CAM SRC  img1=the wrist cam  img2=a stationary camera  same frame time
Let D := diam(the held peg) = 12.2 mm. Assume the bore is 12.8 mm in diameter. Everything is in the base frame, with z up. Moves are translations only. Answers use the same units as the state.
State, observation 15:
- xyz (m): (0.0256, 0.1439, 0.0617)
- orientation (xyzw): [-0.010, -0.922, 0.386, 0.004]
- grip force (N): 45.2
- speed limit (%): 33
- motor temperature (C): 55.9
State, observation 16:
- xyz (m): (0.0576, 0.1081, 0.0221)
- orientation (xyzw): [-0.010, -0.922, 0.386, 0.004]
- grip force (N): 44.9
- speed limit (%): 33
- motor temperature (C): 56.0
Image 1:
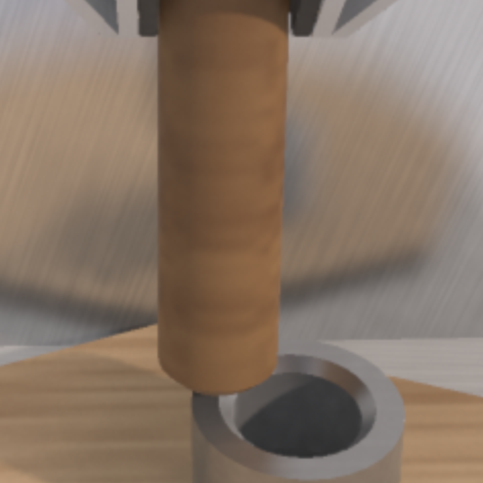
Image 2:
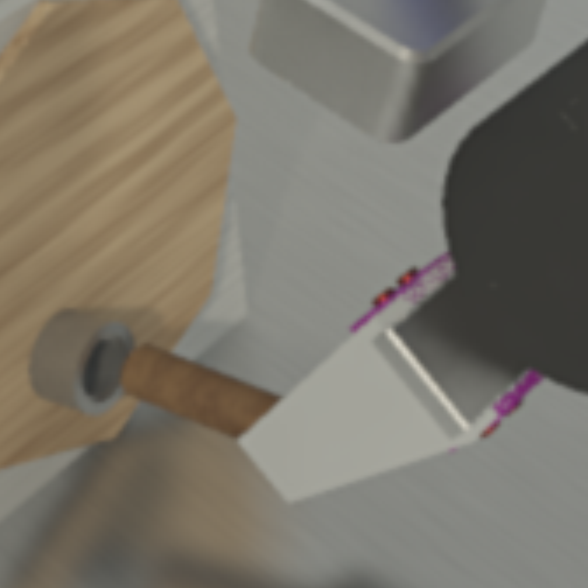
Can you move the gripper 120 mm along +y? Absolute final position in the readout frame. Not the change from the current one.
(0.0576, 0.2281, 0.0221)

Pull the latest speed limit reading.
33%

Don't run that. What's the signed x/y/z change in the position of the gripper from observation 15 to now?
(0.0320, -0.0358, -0.0396)

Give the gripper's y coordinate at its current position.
0.1081
